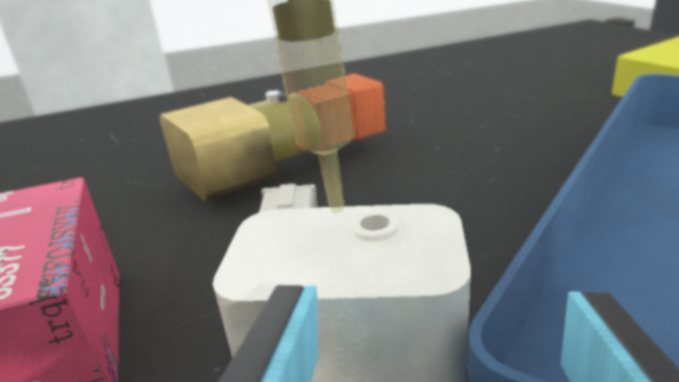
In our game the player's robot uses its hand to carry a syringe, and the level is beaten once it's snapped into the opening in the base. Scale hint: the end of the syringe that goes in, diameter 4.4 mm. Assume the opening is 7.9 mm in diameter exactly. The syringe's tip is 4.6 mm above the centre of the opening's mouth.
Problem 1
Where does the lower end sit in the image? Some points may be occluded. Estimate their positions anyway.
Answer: (337, 209)
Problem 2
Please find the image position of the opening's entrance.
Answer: (374, 222)
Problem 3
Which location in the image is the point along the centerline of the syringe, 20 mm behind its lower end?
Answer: (324, 137)
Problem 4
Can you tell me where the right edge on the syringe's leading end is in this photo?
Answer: (344, 208)
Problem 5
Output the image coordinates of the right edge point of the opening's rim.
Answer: (390, 221)
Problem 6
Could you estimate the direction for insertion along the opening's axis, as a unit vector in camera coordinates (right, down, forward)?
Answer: [0.04, 0.87, 0.49]
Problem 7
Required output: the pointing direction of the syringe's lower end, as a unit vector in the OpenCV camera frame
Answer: [0.09, 0.85, 0.52]
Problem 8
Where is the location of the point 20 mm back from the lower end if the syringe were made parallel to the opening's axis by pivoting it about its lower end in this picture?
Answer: (329, 135)
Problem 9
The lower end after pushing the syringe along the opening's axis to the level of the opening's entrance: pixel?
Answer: (339, 225)
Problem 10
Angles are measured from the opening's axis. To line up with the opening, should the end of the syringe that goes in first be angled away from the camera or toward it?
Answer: toward
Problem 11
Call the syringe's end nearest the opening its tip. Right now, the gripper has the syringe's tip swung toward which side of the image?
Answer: Right
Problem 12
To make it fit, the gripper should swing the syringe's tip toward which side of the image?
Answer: Left
